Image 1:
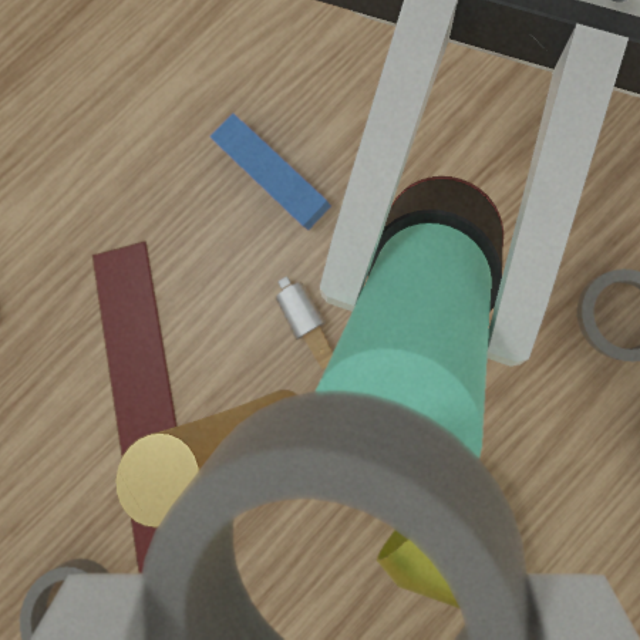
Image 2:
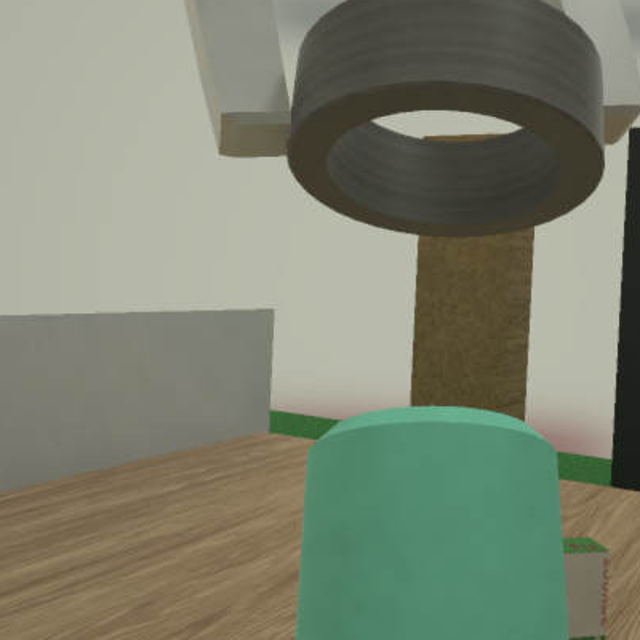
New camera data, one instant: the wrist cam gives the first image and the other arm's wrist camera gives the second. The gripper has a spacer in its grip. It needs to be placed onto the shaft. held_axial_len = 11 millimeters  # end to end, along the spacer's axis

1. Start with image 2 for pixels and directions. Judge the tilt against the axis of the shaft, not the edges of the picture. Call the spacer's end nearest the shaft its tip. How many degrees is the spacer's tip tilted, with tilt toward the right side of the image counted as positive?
-3°

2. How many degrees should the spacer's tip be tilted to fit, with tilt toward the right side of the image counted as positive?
3°

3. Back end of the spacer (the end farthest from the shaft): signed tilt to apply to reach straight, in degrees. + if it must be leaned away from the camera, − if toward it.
5°

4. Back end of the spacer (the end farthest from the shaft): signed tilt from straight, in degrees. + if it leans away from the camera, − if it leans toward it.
-5°

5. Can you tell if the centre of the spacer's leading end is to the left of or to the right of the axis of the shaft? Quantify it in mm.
1.4 mm right

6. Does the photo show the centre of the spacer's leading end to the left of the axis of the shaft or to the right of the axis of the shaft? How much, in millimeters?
1.4 mm right

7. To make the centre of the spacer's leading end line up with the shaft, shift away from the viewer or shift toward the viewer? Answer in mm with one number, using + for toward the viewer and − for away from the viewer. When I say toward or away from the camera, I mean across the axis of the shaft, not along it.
-5.1

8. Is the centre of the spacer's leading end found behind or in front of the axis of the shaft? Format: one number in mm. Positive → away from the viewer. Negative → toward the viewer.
-5.1
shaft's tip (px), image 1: (391, 438)
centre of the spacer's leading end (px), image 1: (351, 553)
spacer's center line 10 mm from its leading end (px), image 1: (325, 630)
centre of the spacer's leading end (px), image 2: (444, 174)
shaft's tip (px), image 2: (431, 437)
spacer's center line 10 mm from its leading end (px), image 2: (448, 93)
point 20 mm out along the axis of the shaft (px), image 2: (431, 254)
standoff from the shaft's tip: 26.8 mm
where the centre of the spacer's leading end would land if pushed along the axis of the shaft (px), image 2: (446, 422)
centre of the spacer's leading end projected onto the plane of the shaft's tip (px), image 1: (392, 402)

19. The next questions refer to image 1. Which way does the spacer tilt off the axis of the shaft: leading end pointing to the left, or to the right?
right

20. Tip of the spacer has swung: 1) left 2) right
2
